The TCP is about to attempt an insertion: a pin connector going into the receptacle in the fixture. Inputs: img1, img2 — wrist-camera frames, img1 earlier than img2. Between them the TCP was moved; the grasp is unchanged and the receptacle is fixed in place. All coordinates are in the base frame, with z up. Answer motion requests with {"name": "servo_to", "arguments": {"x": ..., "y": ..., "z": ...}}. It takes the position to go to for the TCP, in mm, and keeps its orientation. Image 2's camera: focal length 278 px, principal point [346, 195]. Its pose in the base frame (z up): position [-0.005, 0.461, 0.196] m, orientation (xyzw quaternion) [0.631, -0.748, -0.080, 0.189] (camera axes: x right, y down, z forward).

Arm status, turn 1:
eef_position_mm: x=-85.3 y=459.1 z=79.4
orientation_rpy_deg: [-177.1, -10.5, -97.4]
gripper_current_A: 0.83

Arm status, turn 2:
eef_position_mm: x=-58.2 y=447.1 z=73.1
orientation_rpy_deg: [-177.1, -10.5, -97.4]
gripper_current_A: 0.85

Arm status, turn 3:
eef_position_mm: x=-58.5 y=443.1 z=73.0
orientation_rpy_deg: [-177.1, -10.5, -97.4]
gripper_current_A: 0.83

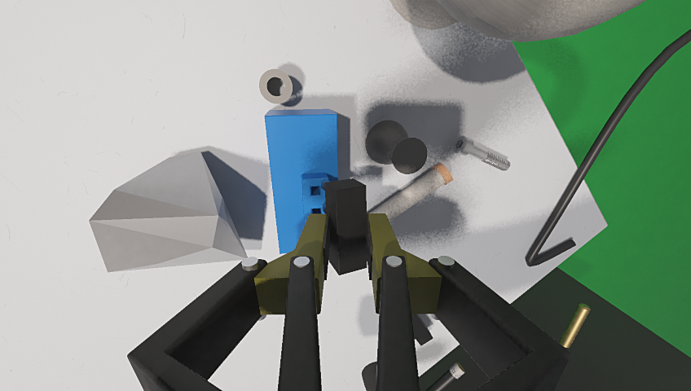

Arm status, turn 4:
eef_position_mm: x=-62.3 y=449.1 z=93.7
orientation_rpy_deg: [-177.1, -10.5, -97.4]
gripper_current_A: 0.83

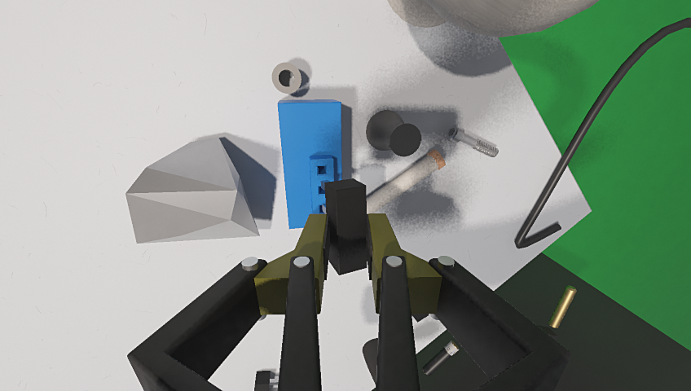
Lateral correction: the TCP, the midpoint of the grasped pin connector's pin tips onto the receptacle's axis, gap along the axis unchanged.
{"name": "servo_to", "arguments": {"x": -62.4, "y": 447.9, "z": 93.7}}
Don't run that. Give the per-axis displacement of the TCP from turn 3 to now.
x=-3.8 y=6.0 z=20.7
